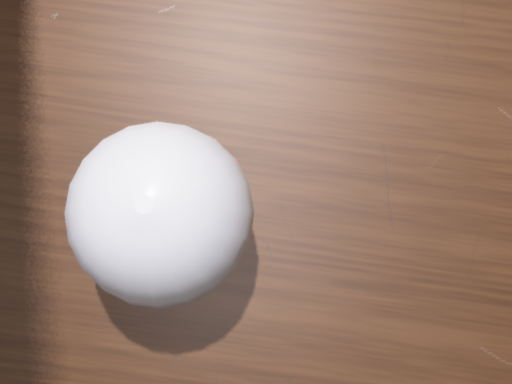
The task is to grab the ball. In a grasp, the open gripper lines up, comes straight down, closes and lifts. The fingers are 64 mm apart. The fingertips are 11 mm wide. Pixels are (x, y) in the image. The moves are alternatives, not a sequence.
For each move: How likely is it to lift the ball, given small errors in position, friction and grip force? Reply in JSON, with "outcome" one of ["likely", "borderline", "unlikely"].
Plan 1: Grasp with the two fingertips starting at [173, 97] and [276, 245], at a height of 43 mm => {"outcome": "unlikely"}
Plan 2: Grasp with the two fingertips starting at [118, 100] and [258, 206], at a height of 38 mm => {"outcome": "unlikely"}
